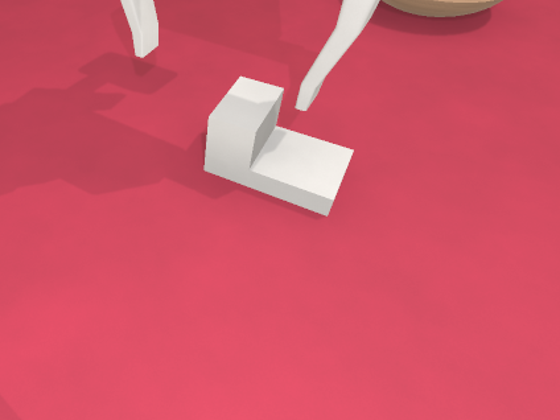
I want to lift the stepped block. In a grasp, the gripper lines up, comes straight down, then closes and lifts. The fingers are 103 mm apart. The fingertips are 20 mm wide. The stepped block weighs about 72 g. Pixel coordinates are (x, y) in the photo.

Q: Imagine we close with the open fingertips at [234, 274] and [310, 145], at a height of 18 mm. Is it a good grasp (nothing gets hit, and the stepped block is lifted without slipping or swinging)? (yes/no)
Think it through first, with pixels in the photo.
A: Way in: clear.
Between the pads: nothing. They close 4 mm short of it.
Answer: no
